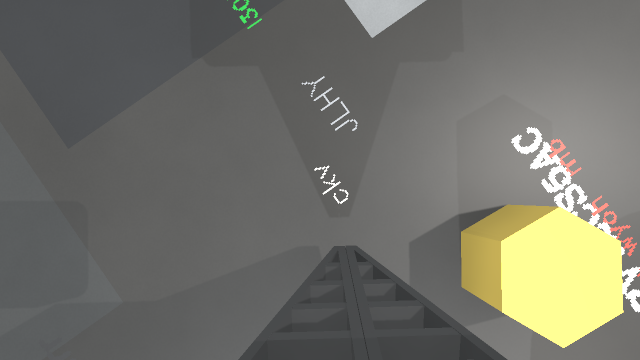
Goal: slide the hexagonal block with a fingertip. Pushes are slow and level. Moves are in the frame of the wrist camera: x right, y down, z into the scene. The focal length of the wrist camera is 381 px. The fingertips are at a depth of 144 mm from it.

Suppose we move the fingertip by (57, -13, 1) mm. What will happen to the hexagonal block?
It slides, and turns clockwise by about 10° (seen from above).

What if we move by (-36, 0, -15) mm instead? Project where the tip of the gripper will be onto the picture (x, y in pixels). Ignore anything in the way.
(241, 272)

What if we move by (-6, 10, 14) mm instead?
(329, 279)
